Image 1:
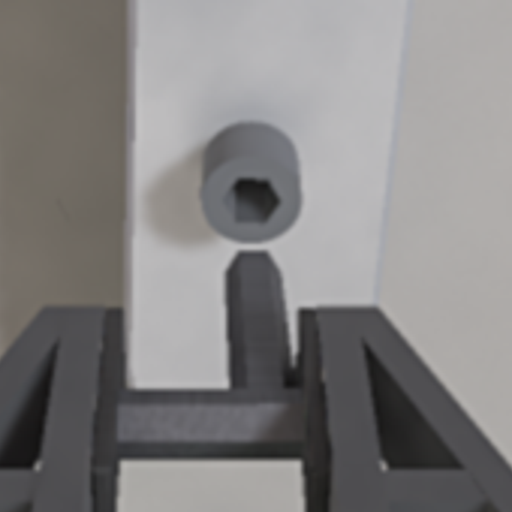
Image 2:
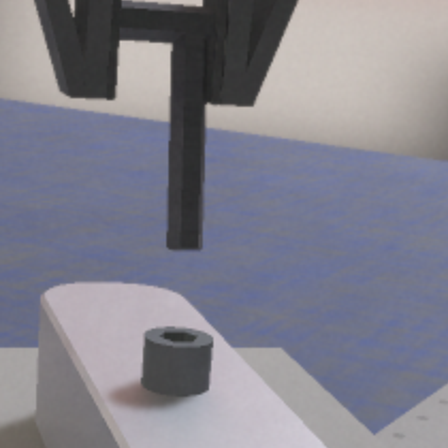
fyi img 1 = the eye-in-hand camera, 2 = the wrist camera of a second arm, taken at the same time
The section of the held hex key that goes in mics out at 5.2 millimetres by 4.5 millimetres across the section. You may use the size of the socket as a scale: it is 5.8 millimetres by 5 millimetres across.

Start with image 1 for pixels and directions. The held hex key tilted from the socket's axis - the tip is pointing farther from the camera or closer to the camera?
Farther

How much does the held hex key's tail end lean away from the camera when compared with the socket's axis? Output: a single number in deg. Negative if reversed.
-11
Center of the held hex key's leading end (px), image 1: [252, 271]
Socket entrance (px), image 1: [251, 201]
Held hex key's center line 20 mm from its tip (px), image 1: [260, 365]
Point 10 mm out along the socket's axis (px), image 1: [254, 256]
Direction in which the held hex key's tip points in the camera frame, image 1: [-0.01, -0.36, 0.93]
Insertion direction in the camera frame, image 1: [0.00, -0.54, 0.84]
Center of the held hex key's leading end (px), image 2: [184, 250]
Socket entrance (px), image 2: [178, 336]
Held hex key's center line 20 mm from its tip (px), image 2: [188, 102]
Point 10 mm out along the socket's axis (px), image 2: [184, 267]
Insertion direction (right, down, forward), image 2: [-0.08, 0.94, 0.32]
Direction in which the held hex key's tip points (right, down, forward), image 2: [-0.03, 0.99, 0.14]
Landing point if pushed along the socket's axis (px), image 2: [177, 336]
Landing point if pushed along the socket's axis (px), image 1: [249, 201]

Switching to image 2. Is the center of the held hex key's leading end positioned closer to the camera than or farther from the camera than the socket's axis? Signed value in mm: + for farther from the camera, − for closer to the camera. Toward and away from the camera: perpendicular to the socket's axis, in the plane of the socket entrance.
-0.1
